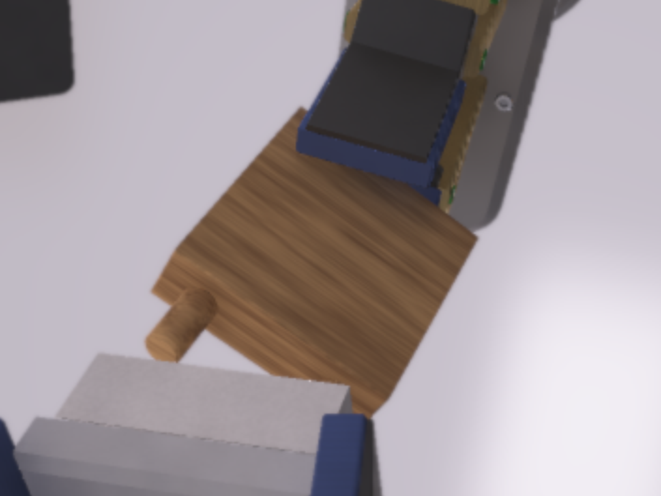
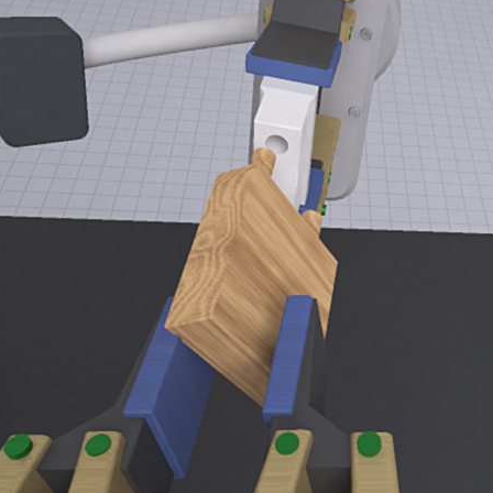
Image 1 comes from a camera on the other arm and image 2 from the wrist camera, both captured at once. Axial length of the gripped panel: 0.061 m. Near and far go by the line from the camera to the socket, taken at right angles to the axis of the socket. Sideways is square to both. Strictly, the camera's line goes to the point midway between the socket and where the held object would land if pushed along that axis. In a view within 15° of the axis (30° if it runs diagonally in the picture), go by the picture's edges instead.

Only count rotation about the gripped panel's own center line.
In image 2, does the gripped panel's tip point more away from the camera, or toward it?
Away

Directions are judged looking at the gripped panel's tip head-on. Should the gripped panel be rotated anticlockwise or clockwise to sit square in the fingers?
Anticlockwise

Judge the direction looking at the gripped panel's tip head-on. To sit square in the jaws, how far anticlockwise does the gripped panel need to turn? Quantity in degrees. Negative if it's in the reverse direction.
21

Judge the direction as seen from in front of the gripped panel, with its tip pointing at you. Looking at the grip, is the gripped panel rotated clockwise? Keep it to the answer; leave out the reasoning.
Yes
